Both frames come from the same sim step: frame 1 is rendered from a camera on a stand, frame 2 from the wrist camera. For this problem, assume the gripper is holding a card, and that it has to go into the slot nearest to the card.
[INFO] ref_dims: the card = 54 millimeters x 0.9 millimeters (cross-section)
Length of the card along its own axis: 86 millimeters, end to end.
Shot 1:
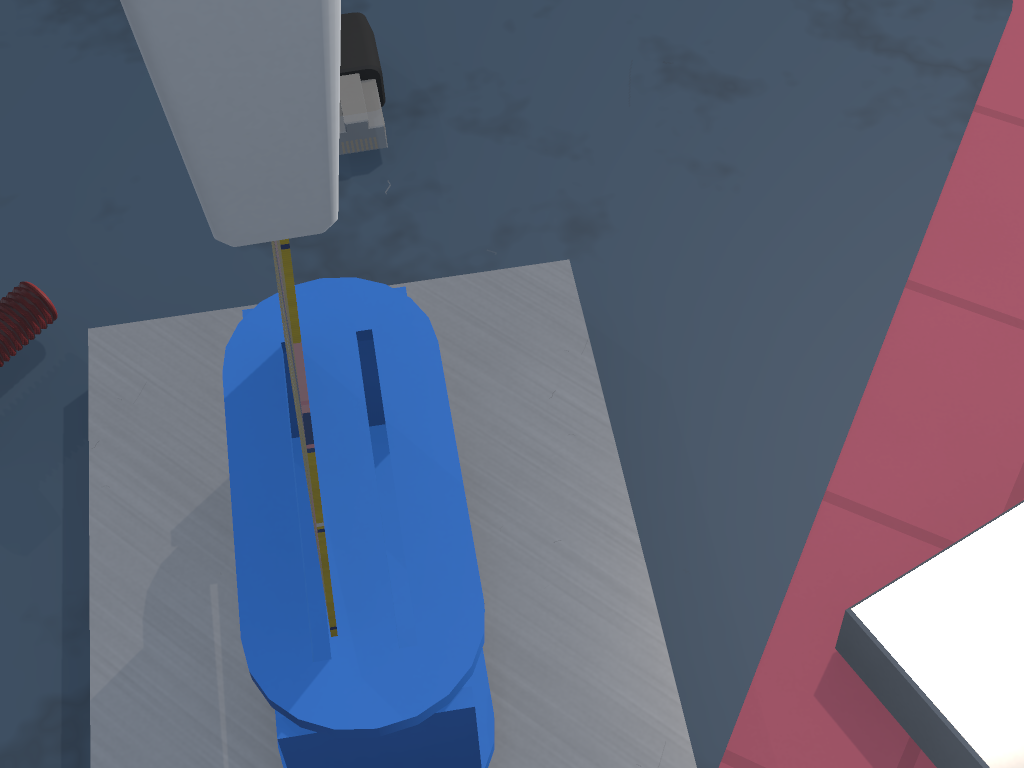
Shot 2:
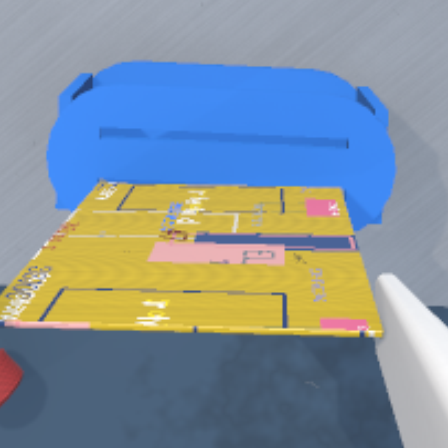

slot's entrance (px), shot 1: (304, 489)
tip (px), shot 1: (309, 478)
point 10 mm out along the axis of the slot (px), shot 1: (294, 449)
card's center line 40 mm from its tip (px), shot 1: (283, 282)
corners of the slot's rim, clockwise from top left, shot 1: (280, 342), (297, 340), (331, 659), (312, 662)
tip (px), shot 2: (218, 187)
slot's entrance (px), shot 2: (221, 189)
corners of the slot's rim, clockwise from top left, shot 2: (98, 178), (345, 190), (345, 201), (98, 189)
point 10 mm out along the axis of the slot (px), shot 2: (221, 202)
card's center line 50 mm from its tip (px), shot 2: (200, 251)
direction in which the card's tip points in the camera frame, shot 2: [0.06, -0.04, 1.00]
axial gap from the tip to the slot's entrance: 1.5 mm
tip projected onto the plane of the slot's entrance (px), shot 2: (218, 185)
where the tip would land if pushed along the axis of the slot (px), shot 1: (310, 484)
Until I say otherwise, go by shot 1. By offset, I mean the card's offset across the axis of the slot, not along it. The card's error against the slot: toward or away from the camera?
Away
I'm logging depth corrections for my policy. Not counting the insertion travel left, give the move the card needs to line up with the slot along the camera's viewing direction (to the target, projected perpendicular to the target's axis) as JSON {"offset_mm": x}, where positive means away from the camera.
{"offset_mm": -0.6}
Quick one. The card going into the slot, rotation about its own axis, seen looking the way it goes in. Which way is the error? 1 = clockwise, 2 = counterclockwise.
2
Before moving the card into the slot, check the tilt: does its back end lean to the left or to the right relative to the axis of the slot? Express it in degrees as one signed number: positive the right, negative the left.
+3
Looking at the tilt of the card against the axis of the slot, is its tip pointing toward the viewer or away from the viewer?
toward
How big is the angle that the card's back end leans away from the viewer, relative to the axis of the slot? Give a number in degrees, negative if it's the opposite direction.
+3
